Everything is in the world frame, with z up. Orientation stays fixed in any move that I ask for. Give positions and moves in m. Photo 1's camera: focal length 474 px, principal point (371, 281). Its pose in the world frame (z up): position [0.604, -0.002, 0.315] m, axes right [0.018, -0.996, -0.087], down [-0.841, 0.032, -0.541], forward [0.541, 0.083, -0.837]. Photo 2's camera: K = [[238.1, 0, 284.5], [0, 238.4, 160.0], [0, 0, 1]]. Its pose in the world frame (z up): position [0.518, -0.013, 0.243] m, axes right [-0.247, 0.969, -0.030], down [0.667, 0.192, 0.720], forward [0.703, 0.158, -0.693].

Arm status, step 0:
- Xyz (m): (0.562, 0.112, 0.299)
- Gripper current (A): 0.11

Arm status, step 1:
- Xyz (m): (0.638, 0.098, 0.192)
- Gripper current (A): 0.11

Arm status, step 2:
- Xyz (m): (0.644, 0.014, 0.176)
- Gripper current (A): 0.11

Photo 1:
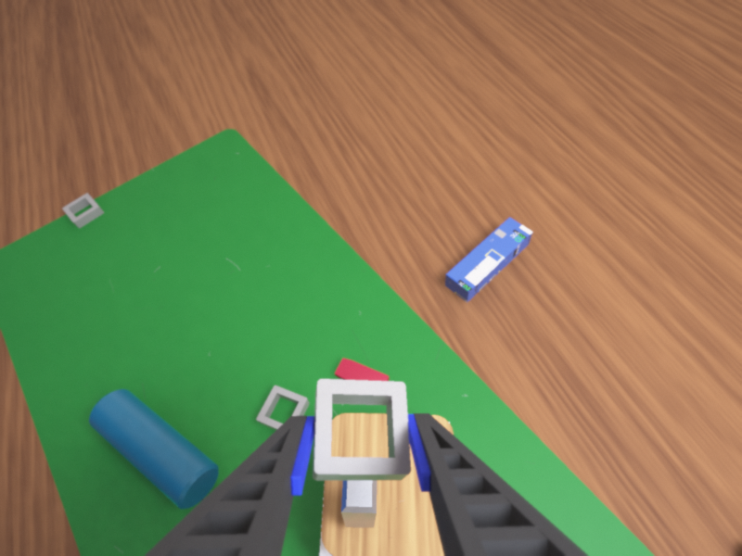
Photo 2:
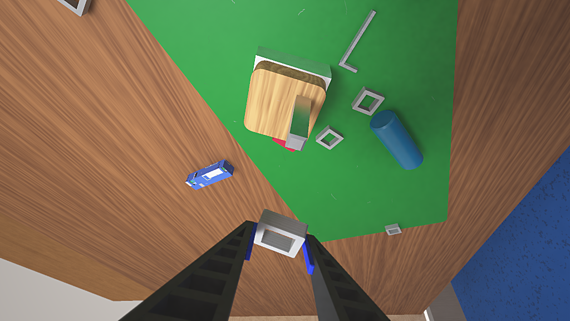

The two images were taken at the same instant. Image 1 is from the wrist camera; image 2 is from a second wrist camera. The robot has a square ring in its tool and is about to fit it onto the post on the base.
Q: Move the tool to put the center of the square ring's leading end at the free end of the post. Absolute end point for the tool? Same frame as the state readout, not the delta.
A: (0.638, 0.021, 0.109)
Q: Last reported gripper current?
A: 0.11 A
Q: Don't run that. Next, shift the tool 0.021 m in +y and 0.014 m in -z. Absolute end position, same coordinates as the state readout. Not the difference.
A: (0.644, 0.035, 0.162)
